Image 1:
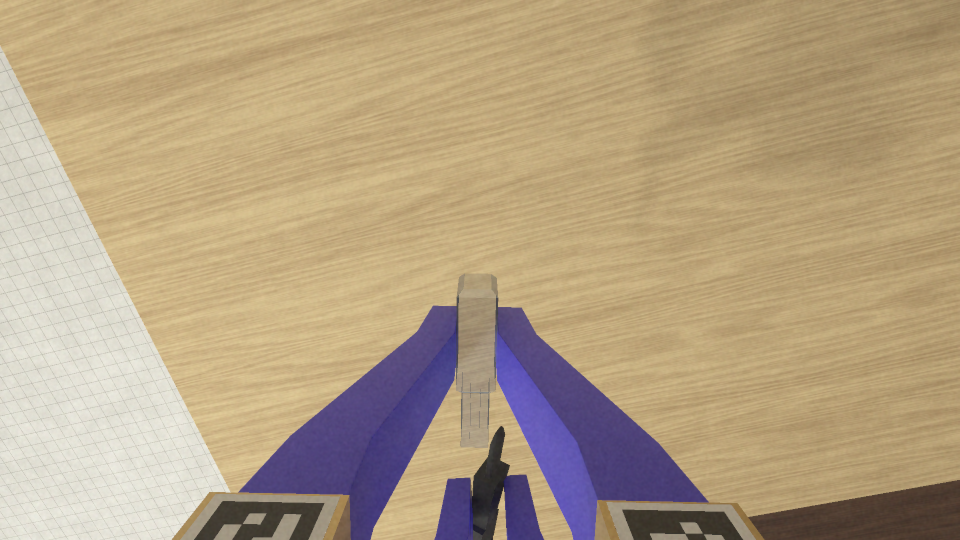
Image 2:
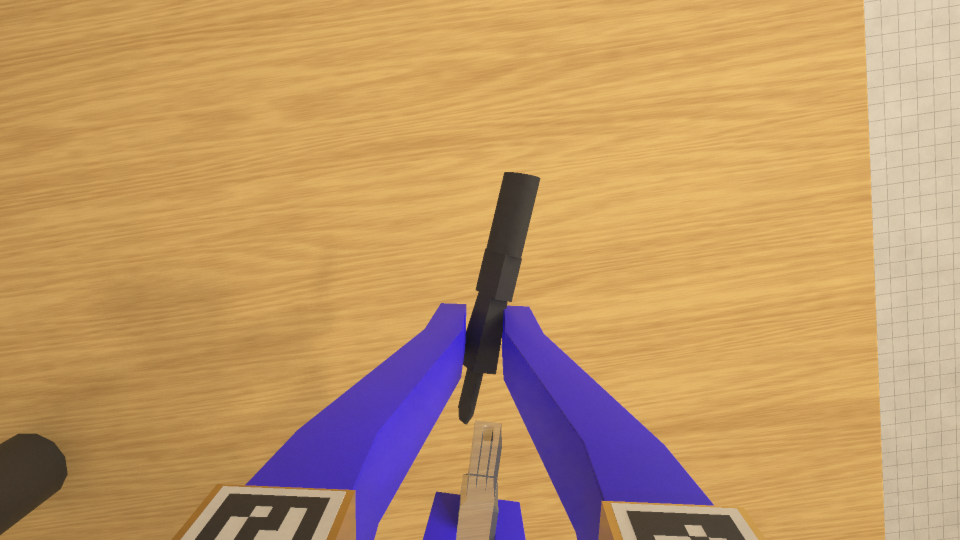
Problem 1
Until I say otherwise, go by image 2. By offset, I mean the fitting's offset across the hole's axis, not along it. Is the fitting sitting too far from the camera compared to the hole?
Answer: Yes

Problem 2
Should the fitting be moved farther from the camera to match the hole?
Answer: No

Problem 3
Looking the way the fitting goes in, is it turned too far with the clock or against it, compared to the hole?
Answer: Against it

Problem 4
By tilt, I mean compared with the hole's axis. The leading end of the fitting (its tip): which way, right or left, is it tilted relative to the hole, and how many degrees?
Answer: Left, 6°

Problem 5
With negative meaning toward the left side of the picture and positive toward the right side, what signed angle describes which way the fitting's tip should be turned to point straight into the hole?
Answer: +6°

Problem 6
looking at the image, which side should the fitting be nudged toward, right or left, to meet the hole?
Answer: right

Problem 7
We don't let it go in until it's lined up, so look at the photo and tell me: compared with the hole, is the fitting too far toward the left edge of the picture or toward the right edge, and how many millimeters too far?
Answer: Toward the left edge, 7.7 mm

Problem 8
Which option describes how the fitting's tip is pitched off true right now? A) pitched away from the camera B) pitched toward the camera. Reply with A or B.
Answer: B

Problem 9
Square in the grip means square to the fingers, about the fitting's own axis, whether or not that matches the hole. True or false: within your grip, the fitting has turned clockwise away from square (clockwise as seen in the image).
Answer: False

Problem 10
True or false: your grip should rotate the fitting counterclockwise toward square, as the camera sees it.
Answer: False
